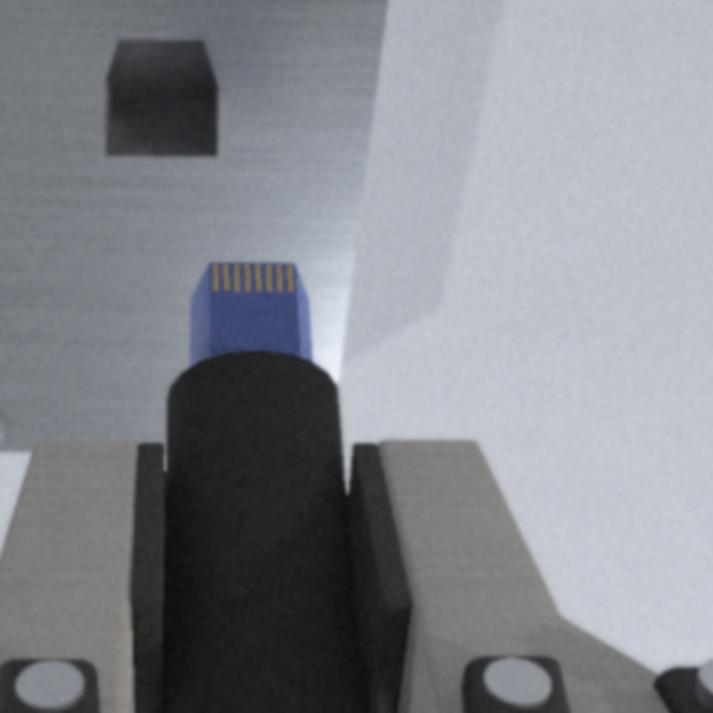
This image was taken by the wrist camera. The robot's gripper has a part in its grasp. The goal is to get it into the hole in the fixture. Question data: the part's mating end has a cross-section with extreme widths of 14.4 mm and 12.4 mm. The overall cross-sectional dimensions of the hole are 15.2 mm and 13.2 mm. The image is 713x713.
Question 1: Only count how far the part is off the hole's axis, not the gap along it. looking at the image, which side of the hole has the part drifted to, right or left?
right

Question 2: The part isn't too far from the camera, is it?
Yes, it is.

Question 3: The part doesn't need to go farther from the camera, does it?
No, it doesn't.

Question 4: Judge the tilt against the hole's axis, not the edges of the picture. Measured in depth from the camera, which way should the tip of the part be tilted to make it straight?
Away from the camera

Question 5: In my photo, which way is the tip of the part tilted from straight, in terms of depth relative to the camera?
Toward the camera
